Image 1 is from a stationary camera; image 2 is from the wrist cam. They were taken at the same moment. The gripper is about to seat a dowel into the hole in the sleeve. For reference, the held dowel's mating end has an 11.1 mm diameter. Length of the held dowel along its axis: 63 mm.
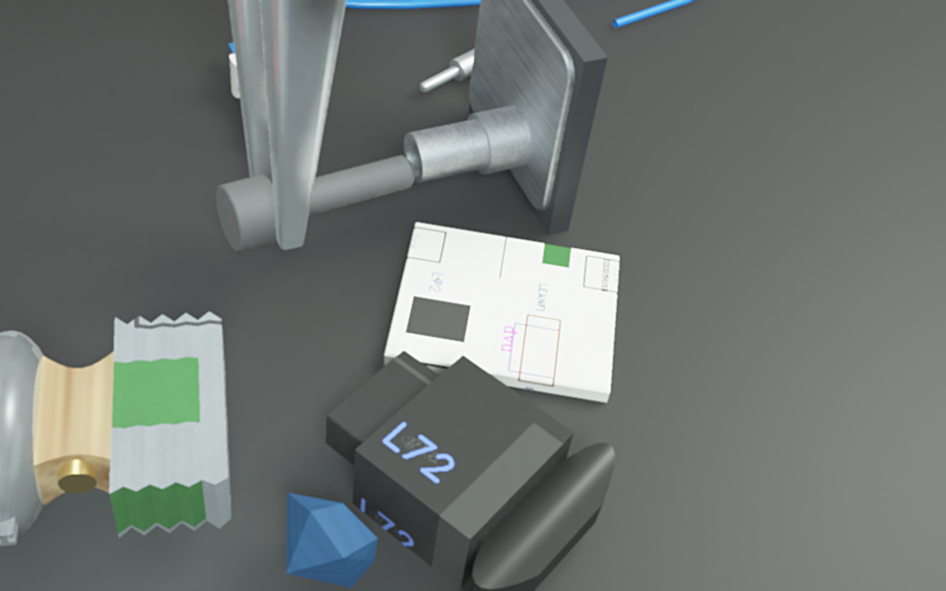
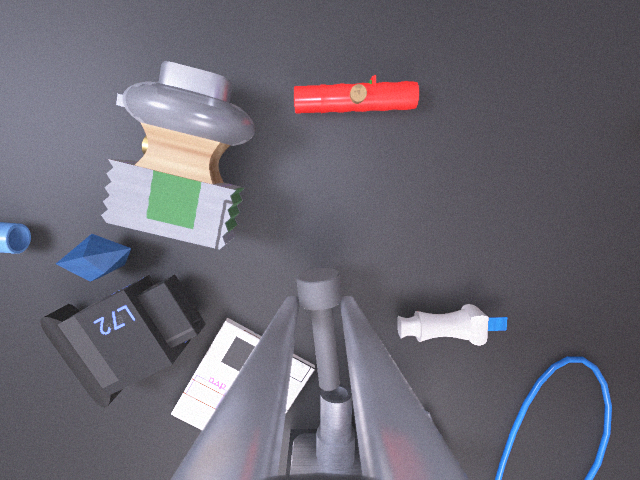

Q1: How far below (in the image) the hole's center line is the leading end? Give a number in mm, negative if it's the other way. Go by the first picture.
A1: 4
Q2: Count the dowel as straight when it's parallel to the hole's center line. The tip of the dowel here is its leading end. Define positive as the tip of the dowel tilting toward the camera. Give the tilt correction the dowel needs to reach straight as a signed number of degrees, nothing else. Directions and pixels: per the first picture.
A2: 5
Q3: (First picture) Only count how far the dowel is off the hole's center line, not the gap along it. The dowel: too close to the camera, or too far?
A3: Too close
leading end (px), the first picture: (409, 170)
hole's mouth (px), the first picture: (413, 157)
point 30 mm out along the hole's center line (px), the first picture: (326, 176)
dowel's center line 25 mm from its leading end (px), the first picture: (340, 188)
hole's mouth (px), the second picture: (336, 393)
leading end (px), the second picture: (329, 386)
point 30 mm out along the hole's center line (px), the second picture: (336, 340)
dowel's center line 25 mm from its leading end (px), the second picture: (325, 344)
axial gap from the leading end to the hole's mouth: 2 mm
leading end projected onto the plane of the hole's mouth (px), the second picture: (329, 390)
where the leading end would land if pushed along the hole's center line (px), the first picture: (416, 168)
